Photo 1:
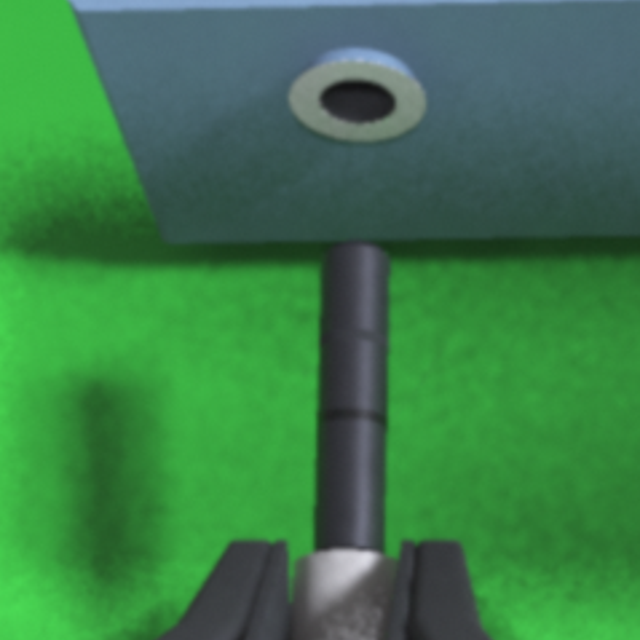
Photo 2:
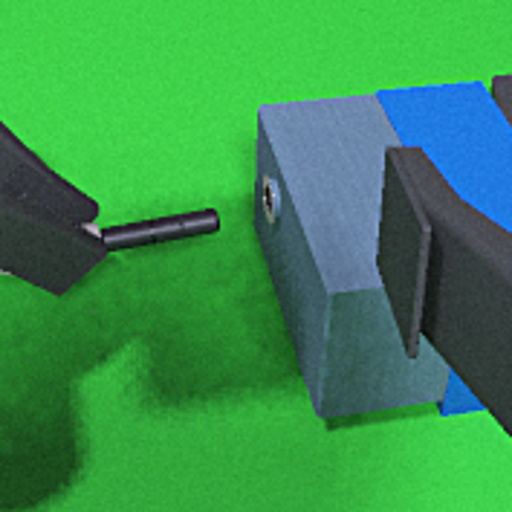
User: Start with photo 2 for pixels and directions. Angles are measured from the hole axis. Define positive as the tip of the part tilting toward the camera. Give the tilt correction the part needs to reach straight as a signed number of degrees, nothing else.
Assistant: -4

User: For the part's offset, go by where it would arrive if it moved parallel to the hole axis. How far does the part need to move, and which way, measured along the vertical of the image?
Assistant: 3.6 mm toward the top

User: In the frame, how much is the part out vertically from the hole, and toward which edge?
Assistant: 3.6 mm, toward the bottom edge

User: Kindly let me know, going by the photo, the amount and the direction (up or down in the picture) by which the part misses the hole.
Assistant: Down, 3.6 mm

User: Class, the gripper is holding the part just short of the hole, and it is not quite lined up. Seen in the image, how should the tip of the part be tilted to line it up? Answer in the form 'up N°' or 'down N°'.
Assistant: down 4°

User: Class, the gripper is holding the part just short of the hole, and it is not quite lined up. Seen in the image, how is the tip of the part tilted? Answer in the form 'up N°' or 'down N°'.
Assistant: up 4°

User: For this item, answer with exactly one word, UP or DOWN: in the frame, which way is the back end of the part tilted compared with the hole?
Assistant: DOWN

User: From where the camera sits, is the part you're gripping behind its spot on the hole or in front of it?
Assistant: Behind
